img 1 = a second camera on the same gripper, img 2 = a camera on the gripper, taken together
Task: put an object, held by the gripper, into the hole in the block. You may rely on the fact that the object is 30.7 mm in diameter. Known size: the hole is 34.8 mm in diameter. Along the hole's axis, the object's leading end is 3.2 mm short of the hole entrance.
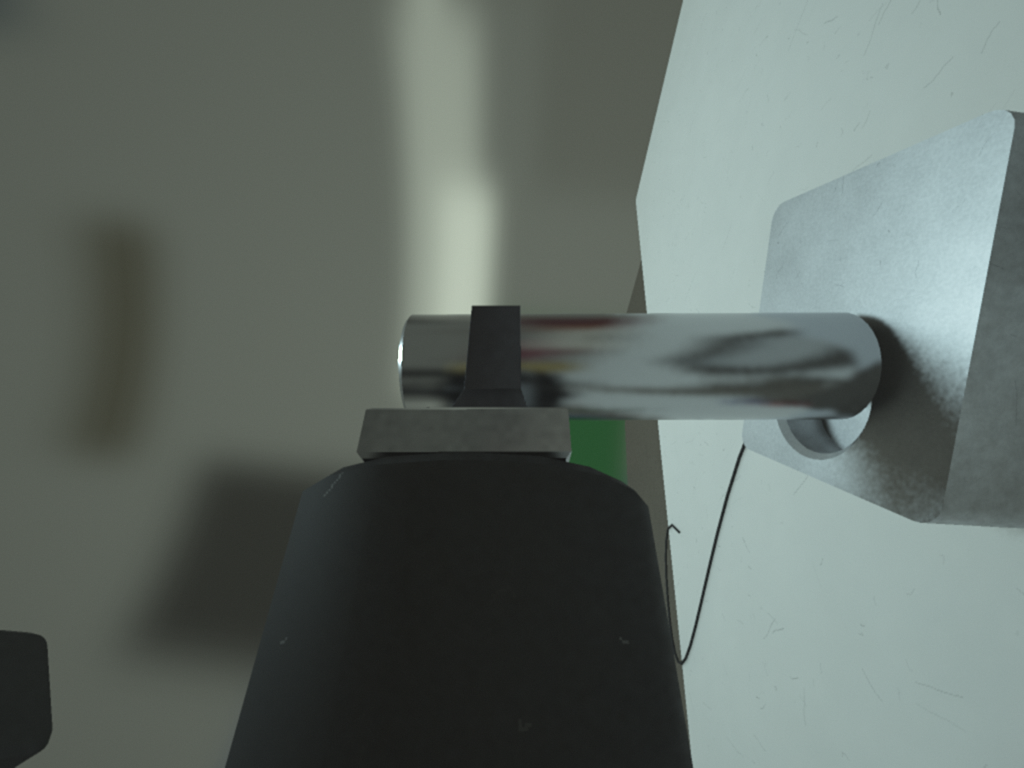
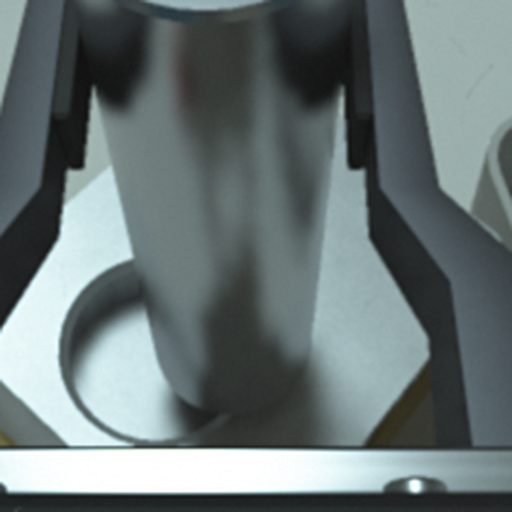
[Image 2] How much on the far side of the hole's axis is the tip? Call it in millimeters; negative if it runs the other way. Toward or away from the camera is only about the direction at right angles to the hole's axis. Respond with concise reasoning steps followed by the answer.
Image 2: tip at (232, 335), hole at (158, 346)
Image 1: tip at (837, 366), hole at (816, 397)
Let g be the gap along the axis, d the offset away from image 2's camera, and s the offset to the right in image 2
s ≈ 13.7 mm
In image 2 it looks 3.5 mm out along the axis: 0.35 g + 0.93 d - 0.08 s = 3.5
In image 1 it looks -4.3 mm out along the axis: 0.77 g + 0.28 d - 0.57 s = -4.3
Solving: g = 3.2 mm, d = 3.7 mm
Answer: +3.7
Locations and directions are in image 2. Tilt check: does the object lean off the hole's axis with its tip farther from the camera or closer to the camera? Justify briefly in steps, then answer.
Tip at (232, 335)
50 mm back along its center line: (226, 221)
If it were straight, that would be at (264, 217)
The difference has a component of 10.4 px closer to the camera
At about 5.7 px/mm, that's 10.4 / 5.7 = 1.8 mm
Its rear end leans asin(1.8 / 50) = 2° that way, so its tip points farther from the camera
Answer: farther
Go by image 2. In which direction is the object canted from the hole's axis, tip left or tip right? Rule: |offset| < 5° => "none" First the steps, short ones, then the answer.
Tip at (232, 335)
50 mm back along its center line: (226, 221)
If it were straight, that would be at (264, 217)
The difference has a component of 37.0 px left
At about 6.39 px/mm, that's 37.0 / 6.39 = 5.8 mm
Its rear end leans asin(5.8 / 50) = 7° that way, so its tip points right
Answer: right
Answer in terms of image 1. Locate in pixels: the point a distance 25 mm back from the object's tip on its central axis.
(750, 366)
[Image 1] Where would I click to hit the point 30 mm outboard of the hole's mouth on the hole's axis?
(725, 389)
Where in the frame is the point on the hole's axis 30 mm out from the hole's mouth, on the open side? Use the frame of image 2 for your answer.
(166, 283)
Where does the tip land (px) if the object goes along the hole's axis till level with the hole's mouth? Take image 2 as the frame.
(231, 341)
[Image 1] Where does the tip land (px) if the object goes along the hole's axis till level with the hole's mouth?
(847, 366)
